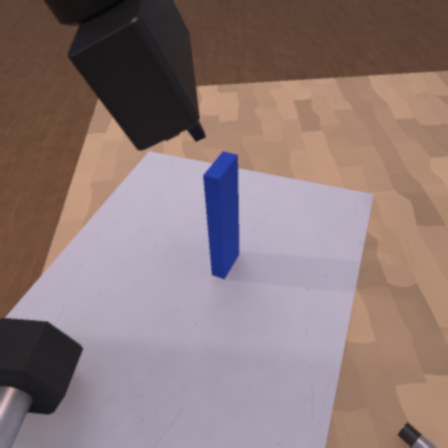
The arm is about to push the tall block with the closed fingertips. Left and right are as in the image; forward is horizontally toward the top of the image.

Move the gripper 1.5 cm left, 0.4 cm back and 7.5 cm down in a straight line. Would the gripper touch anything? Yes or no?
No
